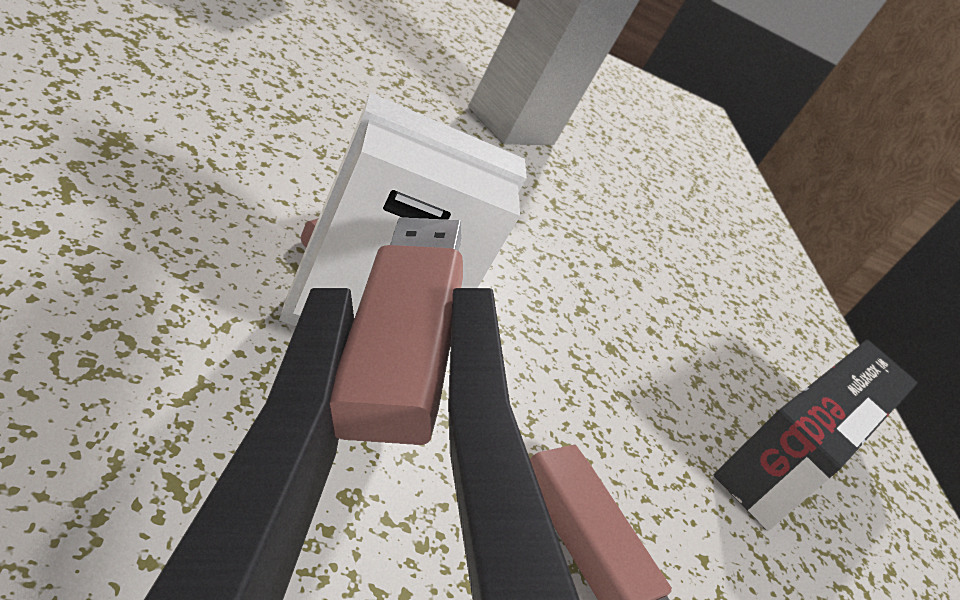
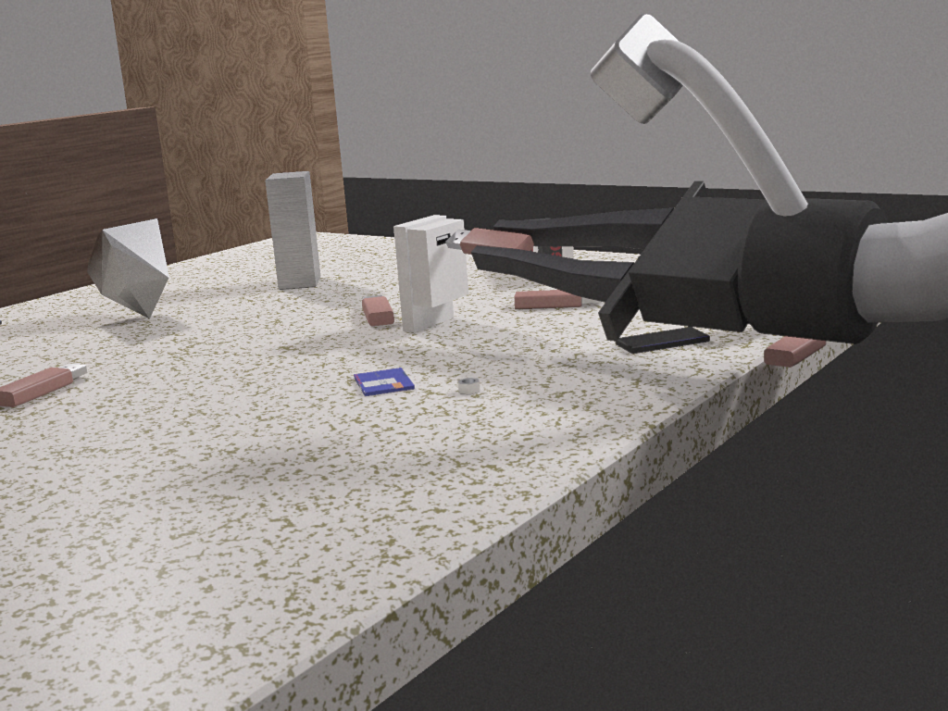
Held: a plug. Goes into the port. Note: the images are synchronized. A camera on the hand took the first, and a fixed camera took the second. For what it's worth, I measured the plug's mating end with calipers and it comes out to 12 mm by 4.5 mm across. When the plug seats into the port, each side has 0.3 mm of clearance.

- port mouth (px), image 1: (417, 211)
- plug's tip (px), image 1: (430, 228)
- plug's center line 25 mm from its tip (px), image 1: (409, 308)
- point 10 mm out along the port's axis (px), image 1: (413, 240)
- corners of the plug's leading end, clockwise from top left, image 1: (398, 216), (461, 219), (461, 239), (399, 236)
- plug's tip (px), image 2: (453, 238)
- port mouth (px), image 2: (443, 239)
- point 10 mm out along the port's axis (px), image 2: (457, 240)
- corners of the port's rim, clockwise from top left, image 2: (435, 237), (450, 232), (451, 241), (436, 246)
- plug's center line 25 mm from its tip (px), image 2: (486, 243)
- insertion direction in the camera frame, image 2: [-0.79, -0.12, 0.60]
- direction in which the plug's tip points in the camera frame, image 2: [-0.74, -0.17, 0.65]
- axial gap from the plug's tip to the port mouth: 4 mm
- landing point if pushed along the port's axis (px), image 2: (446, 238)
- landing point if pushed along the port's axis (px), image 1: (431, 215)

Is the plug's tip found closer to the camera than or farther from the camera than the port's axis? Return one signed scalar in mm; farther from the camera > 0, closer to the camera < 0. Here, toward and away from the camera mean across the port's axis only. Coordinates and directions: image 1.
1

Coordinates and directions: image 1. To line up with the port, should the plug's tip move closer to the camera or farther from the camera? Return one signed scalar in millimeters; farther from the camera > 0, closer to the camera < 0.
-1

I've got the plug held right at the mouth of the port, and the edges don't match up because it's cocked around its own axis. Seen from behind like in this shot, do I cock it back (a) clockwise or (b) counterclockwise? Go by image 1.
a

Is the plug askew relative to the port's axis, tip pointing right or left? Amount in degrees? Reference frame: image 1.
5° right

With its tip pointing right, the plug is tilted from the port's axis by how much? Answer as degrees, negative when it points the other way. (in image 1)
5
